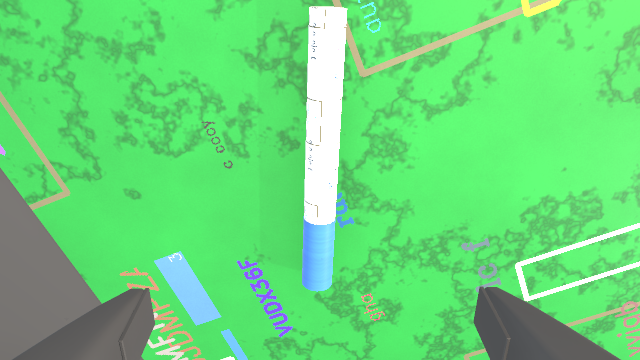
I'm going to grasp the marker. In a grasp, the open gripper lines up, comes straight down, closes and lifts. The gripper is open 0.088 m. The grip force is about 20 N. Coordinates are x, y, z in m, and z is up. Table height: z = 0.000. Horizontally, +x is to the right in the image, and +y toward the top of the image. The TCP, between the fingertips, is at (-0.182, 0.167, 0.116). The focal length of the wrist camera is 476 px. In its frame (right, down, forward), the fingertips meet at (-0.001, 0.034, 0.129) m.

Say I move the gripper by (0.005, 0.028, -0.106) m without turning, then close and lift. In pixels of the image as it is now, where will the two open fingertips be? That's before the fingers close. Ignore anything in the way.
(225, 100) and (421, 100)

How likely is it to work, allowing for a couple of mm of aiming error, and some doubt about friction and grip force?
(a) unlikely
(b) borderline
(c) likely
b

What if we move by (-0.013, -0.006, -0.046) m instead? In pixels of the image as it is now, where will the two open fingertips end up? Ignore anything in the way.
(157, 236) and (398, 235)

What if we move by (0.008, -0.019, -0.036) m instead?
(214, 281) and (460, 280)

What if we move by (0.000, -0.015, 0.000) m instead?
(160, 349) and (468, 347)

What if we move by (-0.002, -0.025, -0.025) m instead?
(181, 317) and (438, 315)
